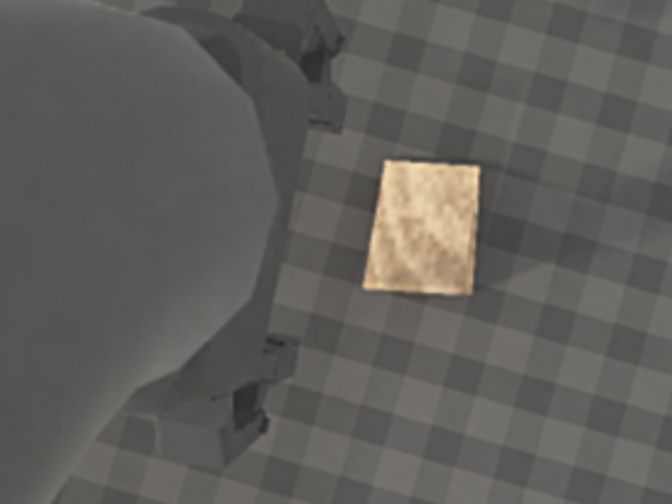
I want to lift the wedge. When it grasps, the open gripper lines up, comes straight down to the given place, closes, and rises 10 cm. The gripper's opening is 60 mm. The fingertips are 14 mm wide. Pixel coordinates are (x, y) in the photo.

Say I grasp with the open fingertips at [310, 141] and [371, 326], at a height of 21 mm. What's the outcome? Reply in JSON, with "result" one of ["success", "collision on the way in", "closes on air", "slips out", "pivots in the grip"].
{"result": "slips out"}
